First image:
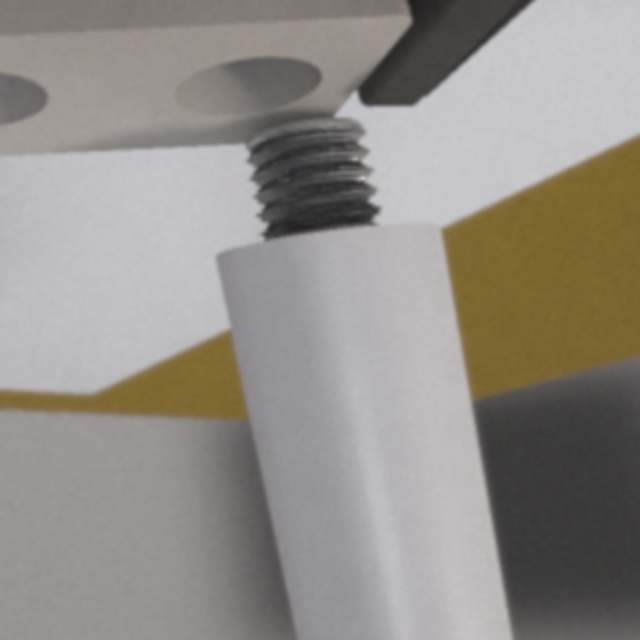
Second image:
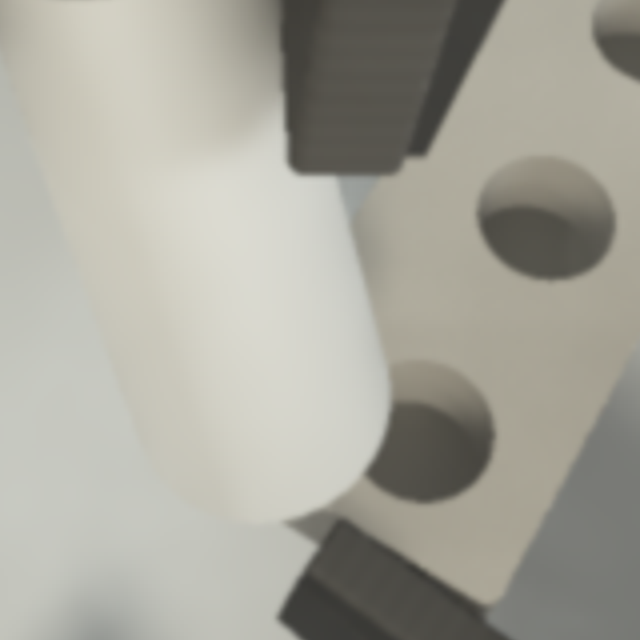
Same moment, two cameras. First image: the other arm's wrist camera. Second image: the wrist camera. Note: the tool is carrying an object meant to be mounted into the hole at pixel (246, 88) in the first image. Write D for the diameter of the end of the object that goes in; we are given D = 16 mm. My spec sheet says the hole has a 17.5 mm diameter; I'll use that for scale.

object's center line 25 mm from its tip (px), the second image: [250, 361]
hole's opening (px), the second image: [420, 430]
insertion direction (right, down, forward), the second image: [-0.01, 0.48, 0.88]
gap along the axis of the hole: 1 mm
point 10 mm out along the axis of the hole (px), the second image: [429, 401]
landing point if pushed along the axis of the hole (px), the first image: [301, 125]
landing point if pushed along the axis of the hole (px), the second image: [274, 441]
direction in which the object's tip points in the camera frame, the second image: [0.11, 0.48, 0.87]
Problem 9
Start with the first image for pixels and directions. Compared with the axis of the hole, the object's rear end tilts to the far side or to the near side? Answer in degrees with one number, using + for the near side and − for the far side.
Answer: -7
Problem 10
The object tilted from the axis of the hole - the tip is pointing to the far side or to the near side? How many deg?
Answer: 7 degrees to the near side
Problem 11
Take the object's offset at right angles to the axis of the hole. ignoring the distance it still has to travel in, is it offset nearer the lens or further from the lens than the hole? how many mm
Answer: further from the lens, 16 mm
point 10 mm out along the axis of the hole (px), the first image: [258, 167]
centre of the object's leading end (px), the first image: [302, 132]
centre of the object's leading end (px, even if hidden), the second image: [274, 438]
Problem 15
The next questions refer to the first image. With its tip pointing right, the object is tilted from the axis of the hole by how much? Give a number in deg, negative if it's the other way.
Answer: -1
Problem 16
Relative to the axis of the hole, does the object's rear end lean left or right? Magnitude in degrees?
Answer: 1 degree right
